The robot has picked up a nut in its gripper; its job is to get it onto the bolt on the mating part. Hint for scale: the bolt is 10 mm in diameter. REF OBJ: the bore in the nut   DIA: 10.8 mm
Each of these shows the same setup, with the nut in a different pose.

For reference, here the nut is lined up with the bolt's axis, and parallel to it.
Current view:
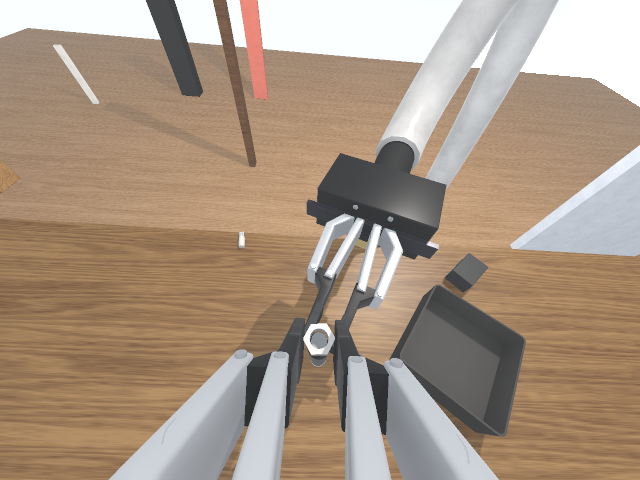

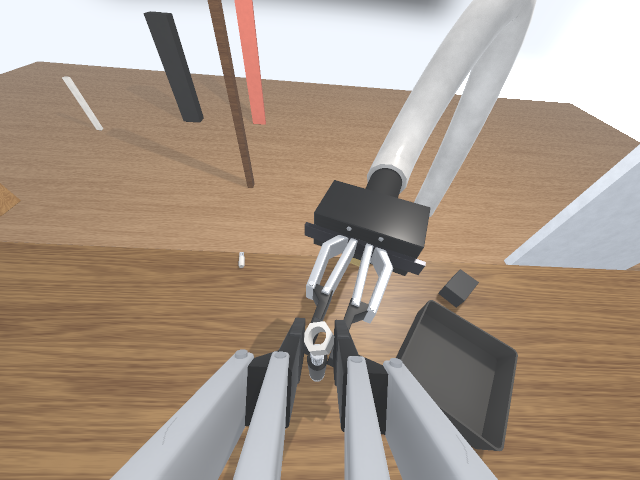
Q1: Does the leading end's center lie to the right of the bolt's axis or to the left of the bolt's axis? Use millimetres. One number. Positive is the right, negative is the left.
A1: 2.2

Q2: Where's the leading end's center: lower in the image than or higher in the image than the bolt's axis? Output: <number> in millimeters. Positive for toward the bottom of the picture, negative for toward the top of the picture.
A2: -1.9
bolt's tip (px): [317, 351]
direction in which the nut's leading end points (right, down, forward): [0.29, 0.65, 0.70]

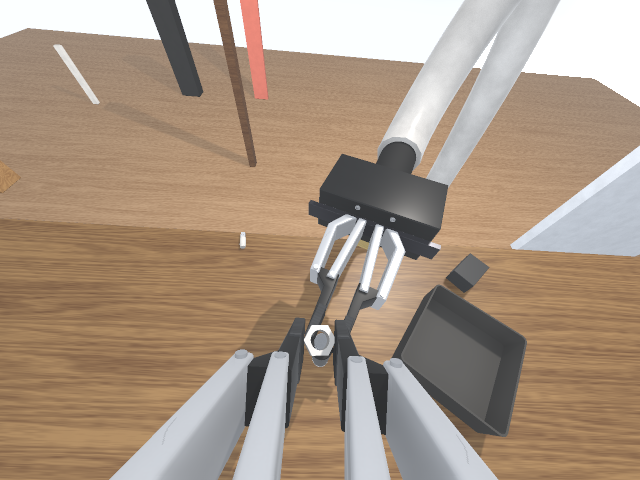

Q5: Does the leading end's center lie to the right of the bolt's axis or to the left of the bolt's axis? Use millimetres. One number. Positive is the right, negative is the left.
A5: -2.6

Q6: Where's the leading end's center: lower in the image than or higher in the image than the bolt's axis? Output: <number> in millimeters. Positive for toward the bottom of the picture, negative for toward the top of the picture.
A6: -0.4
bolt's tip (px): [322, 341]
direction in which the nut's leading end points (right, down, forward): [-0.14, 0.43, 0.89]

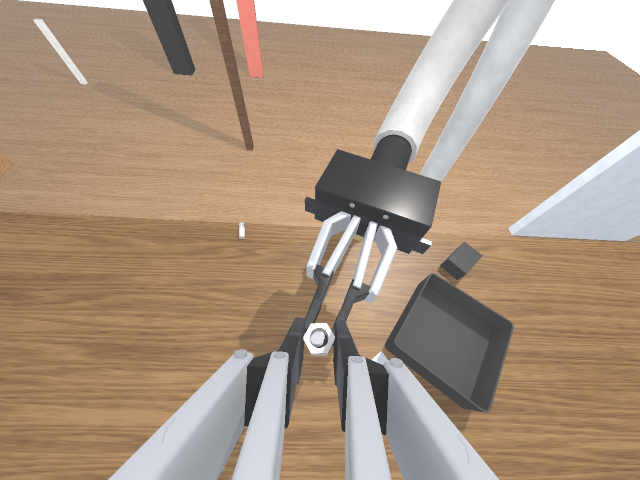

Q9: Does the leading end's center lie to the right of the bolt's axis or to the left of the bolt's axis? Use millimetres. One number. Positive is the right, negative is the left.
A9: 1.3

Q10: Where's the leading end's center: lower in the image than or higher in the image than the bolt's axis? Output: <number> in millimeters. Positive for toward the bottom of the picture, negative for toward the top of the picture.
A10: 3.4
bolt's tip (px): [317, 336]
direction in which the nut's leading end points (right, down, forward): [0.00, 0.56, 0.83]

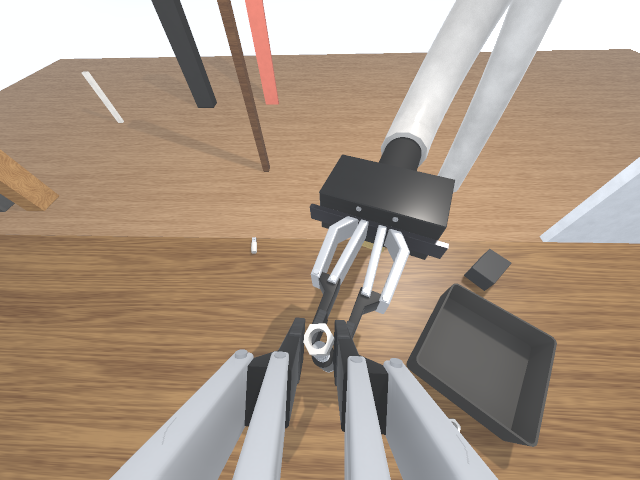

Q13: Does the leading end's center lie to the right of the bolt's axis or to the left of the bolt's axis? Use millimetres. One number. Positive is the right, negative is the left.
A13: 0.5

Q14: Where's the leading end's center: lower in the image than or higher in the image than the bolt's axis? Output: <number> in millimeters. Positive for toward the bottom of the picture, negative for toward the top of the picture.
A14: -4.8
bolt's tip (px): [319, 349]
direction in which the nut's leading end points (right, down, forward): [0.17, 0.51, 0.84]

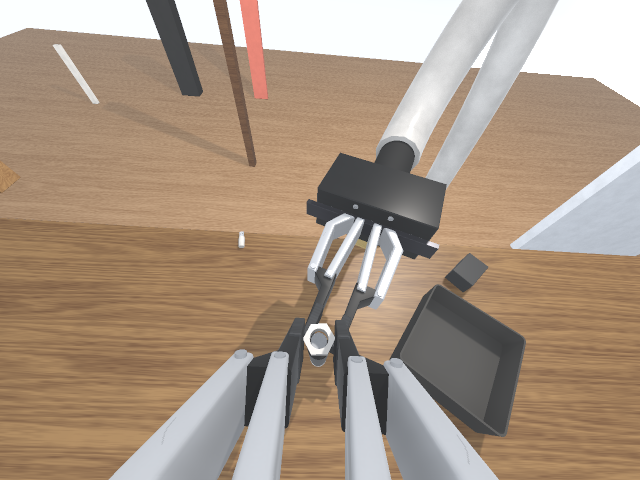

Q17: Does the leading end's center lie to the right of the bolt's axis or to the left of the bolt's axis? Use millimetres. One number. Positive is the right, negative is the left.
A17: 0.1

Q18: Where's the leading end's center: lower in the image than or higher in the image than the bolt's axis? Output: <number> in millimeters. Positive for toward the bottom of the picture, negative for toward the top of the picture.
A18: -0.1
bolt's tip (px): [318, 341]
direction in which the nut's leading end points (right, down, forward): [-0.01, 0.52, 0.86]

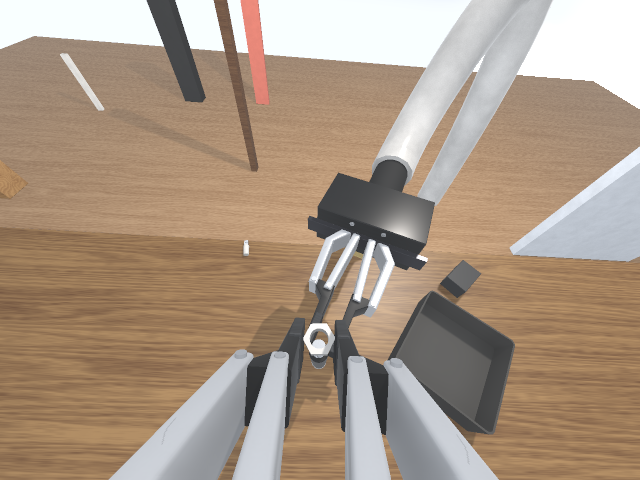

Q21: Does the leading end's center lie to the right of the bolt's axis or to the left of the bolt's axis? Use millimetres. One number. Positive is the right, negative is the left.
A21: 0.2

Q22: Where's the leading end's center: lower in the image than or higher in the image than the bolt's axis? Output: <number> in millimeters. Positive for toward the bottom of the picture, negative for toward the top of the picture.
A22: 0.1
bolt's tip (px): [318, 346]
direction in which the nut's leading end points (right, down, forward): [0.00, 0.53, 0.85]

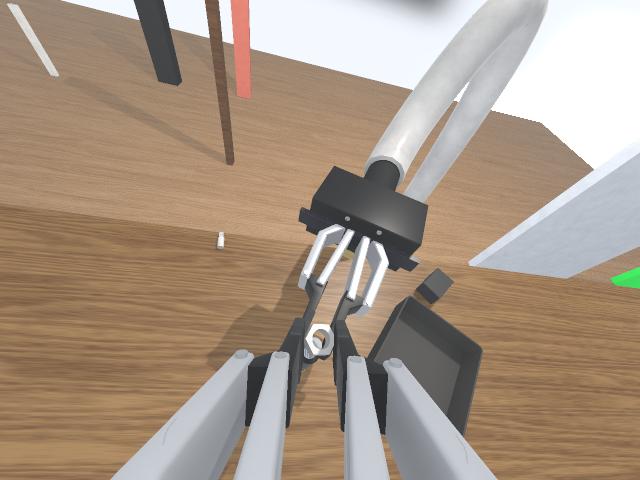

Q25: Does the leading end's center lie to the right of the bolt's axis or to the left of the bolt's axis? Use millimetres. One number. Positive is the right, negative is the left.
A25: 0.1

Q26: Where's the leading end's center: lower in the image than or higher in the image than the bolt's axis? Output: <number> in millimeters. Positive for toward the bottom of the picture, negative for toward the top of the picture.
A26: -1.4
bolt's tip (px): [314, 345]
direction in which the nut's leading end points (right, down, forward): [-0.31, 0.47, 0.83]
